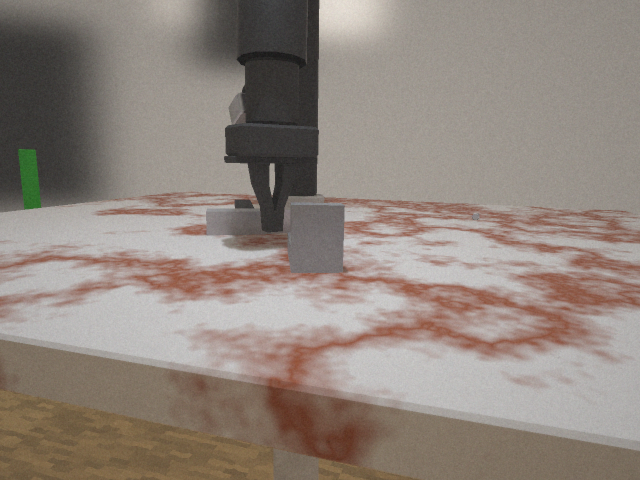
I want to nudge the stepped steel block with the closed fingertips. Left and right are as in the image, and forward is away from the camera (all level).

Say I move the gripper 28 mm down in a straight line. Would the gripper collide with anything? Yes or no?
Yes
